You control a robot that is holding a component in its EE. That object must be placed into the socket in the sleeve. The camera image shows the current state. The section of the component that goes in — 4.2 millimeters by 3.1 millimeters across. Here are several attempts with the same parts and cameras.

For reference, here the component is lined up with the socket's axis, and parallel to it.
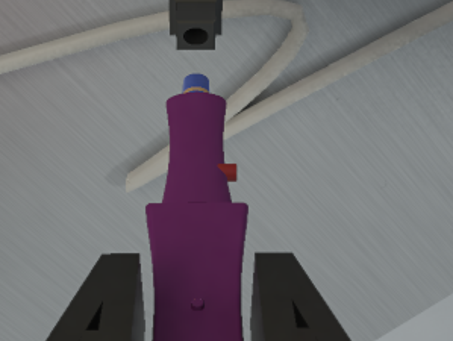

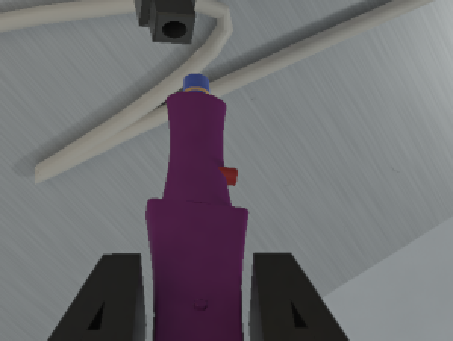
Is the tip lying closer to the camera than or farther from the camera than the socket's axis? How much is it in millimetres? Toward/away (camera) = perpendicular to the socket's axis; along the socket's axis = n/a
Farther, 1.7 mm

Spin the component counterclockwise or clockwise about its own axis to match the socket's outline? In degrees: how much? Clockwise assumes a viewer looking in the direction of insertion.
Clockwise, 1°

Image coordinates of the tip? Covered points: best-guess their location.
(196, 81)

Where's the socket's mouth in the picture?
(174, 29)

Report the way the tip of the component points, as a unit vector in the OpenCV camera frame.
[-0.01, -0.61, 0.79]

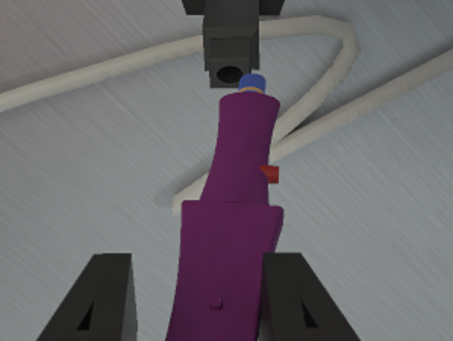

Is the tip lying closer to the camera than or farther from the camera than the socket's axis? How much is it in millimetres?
Closer, 2.6 mm

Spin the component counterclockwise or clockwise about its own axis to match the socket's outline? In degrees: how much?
Counterclockwise, 1°

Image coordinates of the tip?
(253, 81)

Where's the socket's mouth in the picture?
(229, 74)

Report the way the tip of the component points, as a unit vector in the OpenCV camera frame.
[0.14, -0.61, 0.78]

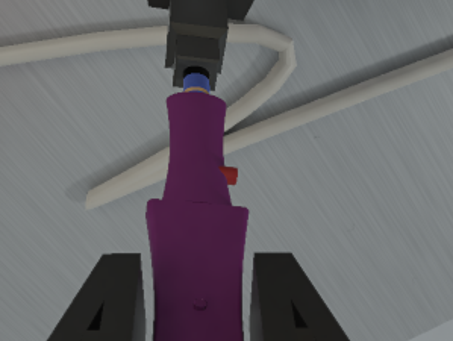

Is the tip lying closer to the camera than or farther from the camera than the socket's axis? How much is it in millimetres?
0.0 mm

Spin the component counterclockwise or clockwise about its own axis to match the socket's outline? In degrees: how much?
0°

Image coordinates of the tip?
(196, 81)

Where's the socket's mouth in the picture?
(195, 74)

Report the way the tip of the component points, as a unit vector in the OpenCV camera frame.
[-0.01, -0.61, 0.79]

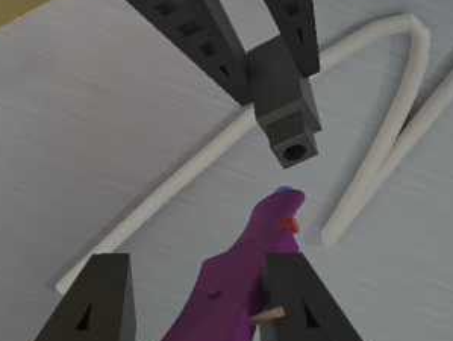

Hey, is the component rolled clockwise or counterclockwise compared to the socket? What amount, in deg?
0°

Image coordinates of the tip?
(283, 195)

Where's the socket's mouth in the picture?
(294, 152)

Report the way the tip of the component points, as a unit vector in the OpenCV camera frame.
[0.25, -0.19, 0.95]

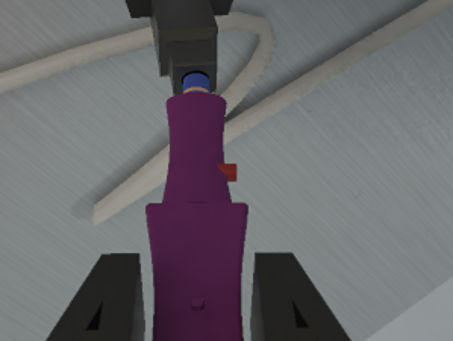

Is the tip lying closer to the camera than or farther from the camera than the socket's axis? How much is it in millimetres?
Farther, 0.1 mm

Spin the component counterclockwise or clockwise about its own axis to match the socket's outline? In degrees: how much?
0°

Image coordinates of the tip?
(196, 81)

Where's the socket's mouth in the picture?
(195, 79)

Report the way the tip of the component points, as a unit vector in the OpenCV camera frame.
[-0.01, -0.61, 0.79]

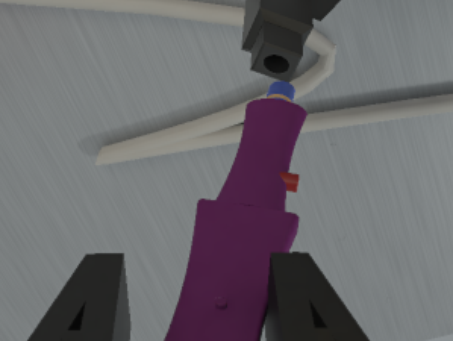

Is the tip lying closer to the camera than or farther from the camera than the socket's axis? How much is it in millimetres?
Farther, 0.4 mm

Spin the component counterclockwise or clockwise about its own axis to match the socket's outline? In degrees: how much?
Clockwise, 19°

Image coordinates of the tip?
(282, 89)

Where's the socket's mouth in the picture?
(276, 64)

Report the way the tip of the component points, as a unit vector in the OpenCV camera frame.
[0.23, -0.58, 0.78]

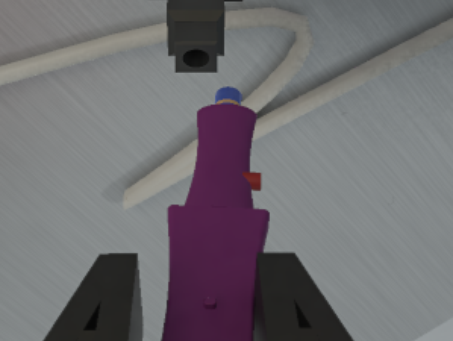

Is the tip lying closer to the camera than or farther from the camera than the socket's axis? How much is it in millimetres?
Farther, 3.9 mm

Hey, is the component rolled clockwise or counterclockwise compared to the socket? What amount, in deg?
0°

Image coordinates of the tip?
(228, 94)

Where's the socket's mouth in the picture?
(196, 58)

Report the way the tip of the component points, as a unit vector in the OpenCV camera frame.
[0.08, -0.56, 0.82]
